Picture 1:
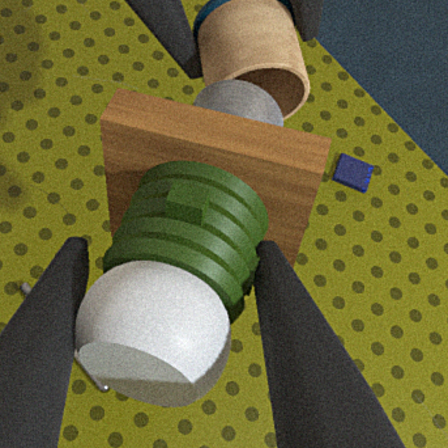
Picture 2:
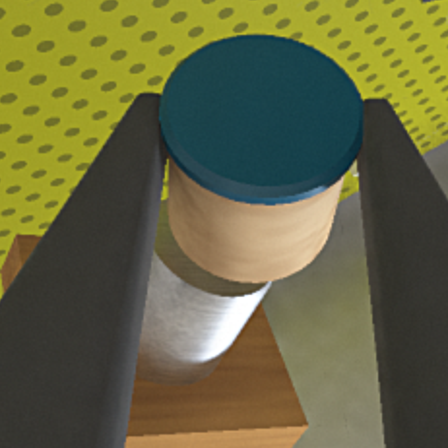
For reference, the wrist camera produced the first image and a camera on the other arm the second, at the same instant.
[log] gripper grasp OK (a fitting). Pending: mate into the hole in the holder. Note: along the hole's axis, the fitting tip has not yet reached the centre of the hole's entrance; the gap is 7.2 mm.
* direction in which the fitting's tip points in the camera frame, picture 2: [0.44, -0.74, -0.51]
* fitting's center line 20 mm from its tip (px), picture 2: (175, 305)
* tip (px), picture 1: (238, 115)
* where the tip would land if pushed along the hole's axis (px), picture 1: (234, 97)
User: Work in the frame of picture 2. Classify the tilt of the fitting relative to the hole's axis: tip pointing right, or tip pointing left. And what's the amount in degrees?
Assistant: 19.6° right
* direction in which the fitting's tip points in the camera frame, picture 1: [0.33, -0.75, 0.57]
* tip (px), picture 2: (211, 243)
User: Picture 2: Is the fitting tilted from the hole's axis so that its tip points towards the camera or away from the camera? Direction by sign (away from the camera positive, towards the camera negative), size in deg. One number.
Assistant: 18.0
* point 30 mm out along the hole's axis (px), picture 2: (241, 279)
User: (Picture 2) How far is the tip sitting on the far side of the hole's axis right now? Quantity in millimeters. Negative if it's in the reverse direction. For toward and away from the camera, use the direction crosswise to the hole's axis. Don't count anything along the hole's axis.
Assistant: -4
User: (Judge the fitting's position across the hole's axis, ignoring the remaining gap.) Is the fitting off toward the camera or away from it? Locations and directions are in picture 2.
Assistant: toward
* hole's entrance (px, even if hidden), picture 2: (250, 209)
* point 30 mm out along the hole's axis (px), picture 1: (275, 176)
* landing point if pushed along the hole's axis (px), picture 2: (213, 225)
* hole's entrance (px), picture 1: (259, 99)
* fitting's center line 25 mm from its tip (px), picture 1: (217, 170)
